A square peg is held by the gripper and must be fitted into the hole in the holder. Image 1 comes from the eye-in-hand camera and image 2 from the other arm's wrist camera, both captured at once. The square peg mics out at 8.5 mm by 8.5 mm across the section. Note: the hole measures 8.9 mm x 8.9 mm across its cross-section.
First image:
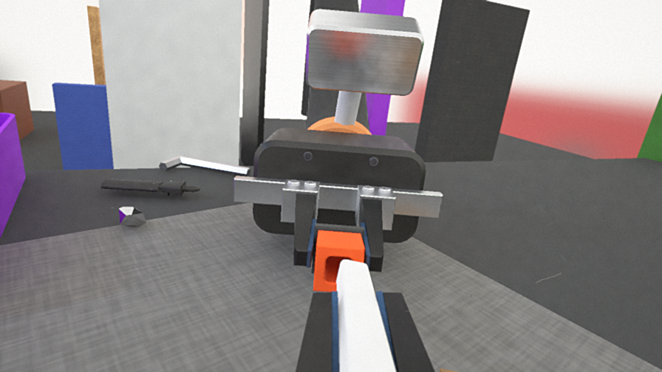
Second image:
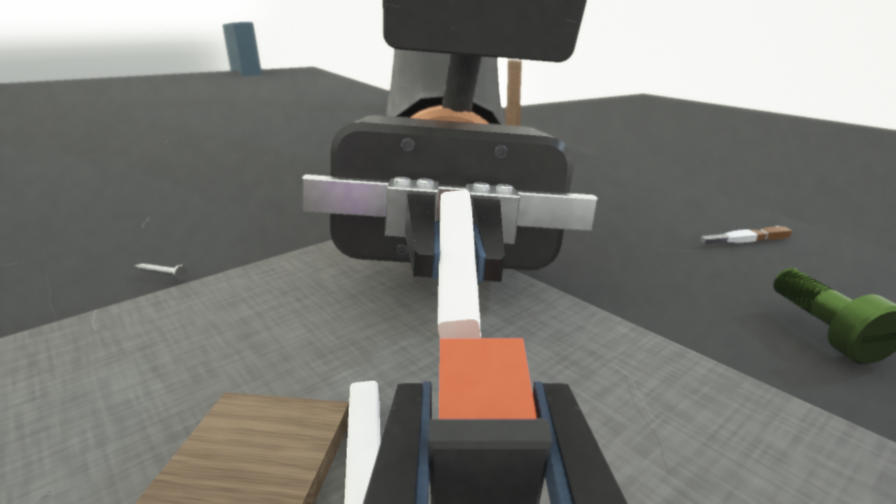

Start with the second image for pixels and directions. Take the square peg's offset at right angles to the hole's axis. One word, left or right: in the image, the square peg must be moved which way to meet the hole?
right
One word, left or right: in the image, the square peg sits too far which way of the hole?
left
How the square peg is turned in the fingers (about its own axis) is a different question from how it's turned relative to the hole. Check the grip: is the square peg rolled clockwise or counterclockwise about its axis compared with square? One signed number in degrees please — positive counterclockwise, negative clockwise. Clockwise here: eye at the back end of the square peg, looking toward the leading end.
-12
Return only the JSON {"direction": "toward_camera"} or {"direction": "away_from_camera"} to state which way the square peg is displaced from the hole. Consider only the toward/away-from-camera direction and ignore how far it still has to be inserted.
{"direction": "toward_camera"}
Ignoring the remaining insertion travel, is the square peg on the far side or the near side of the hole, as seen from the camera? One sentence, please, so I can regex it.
It is on the near side.
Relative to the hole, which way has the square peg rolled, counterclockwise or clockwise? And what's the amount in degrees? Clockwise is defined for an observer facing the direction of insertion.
7° clockwise
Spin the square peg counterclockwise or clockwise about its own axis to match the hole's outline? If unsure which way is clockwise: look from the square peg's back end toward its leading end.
counterclockwise
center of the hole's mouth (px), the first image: (338, 270)
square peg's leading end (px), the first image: (352, 274)
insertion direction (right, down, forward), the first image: [0.00, -0.14, 0.99]
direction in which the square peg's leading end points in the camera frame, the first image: [0.00, -0.14, 0.99]
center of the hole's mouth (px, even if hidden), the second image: (479, 365)
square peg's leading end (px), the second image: (459, 335)
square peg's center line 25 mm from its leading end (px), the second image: (457, 262)
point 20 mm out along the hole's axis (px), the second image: (475, 299)
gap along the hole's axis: 6.8 mm
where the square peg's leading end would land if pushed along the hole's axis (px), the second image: (460, 359)
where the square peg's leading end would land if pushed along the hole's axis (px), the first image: (350, 266)
